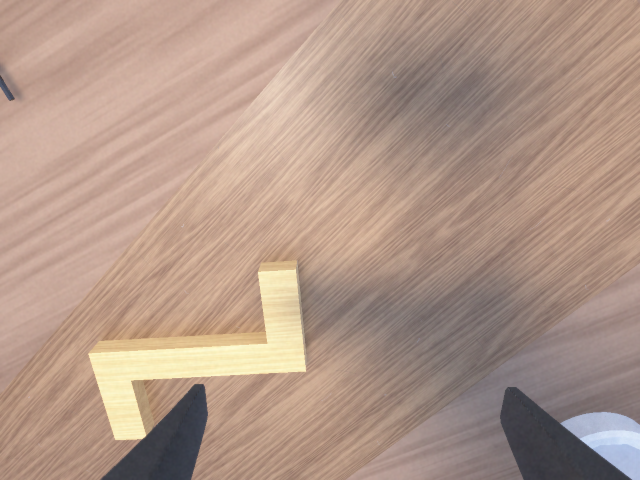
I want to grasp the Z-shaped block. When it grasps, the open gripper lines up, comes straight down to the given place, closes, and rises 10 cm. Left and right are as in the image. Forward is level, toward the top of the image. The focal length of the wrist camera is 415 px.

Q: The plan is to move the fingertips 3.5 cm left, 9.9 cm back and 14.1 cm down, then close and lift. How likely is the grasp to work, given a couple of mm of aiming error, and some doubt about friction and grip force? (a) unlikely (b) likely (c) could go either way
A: a

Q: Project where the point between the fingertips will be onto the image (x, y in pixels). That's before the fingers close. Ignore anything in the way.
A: (286, 371)

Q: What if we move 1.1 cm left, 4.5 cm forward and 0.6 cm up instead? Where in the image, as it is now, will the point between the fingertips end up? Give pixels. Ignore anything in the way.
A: (318, 274)

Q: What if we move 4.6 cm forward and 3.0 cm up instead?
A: (371, 322)

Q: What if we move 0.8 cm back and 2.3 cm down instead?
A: (349, 373)
